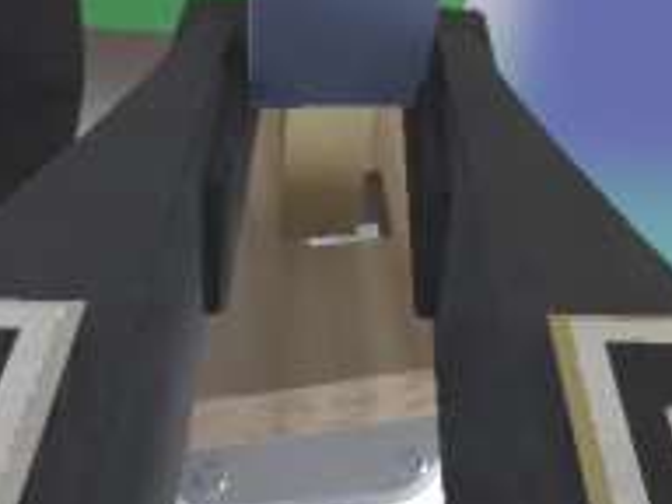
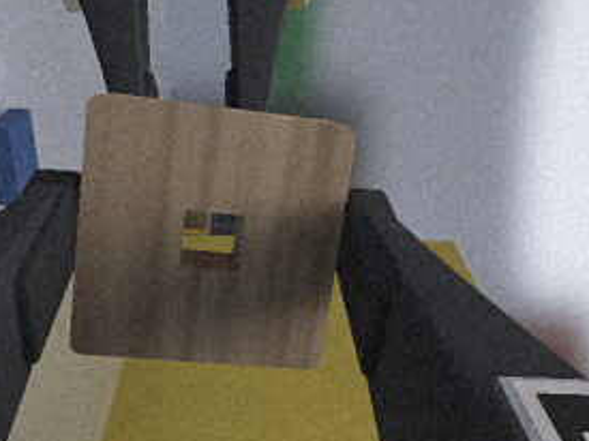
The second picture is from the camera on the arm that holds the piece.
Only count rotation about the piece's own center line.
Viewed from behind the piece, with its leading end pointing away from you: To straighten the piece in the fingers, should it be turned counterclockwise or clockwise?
Counterclockwise
